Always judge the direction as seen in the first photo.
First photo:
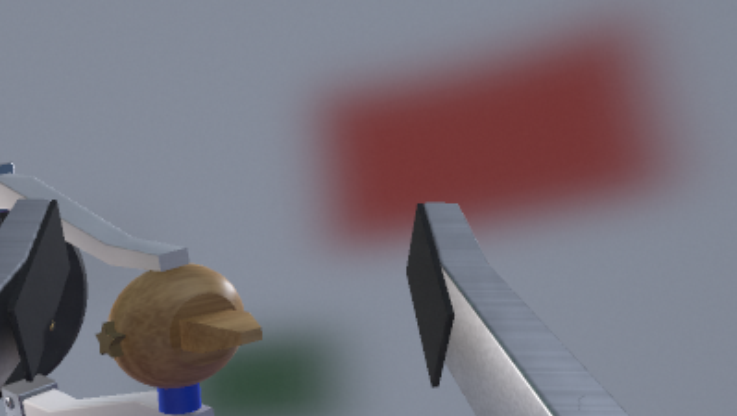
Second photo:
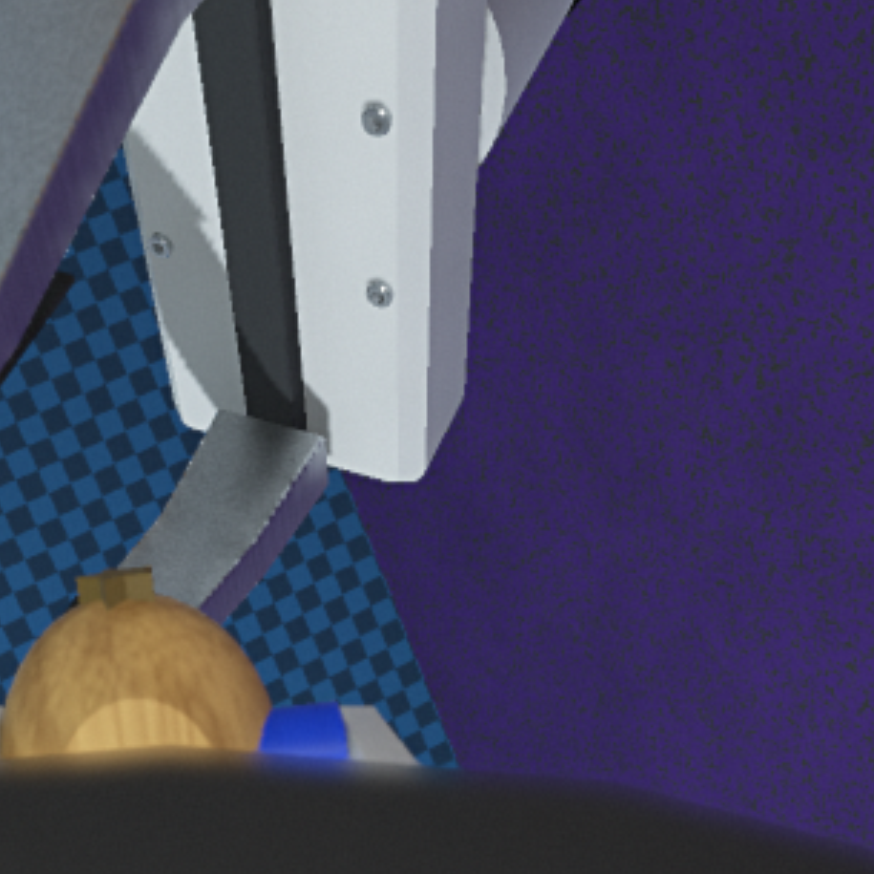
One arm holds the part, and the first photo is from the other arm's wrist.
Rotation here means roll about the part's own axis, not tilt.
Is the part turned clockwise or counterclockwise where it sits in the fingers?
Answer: clockwise

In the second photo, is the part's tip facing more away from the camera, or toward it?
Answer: away
